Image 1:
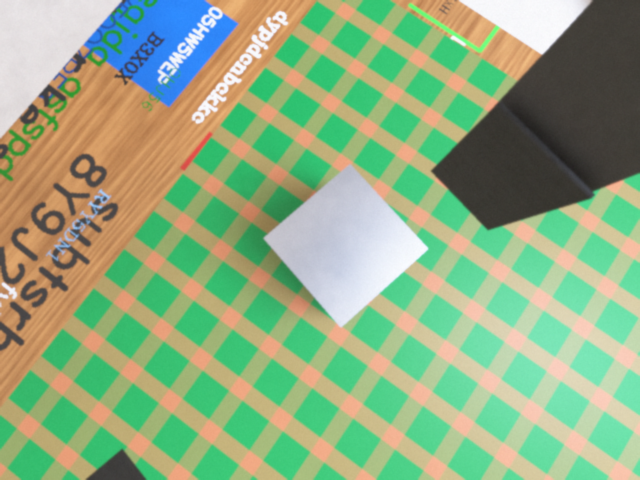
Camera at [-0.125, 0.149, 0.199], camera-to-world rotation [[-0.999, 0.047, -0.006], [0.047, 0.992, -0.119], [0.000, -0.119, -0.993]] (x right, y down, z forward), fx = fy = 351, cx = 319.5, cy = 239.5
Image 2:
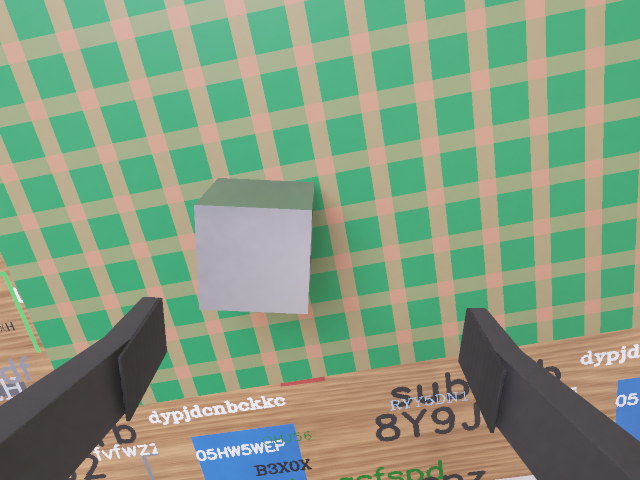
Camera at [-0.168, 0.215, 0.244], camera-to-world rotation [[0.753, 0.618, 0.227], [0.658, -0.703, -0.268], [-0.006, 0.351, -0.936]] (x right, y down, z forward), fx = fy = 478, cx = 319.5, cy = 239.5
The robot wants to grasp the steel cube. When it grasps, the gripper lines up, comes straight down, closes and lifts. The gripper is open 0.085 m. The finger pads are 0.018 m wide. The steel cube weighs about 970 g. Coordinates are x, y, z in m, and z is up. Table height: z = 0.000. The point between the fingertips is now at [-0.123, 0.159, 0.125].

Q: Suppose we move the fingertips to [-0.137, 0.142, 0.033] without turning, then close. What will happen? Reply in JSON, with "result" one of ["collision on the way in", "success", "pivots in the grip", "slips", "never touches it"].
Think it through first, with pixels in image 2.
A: Open fingertips: [180, 229] and [361, 236]
Their height above the table: 0.033 m
Way in: clear.
The fingers overlap it by 0.017 m from their tips.
Width at the pads: 0.049 m
Once gripped, the pads press on it head-on.
Weight: about 970 g
Center of mass: [260, 241], 0.007 m horizontally from the middle of where it's gripped
The pads can hold that.
Answer: {"result": "success"}
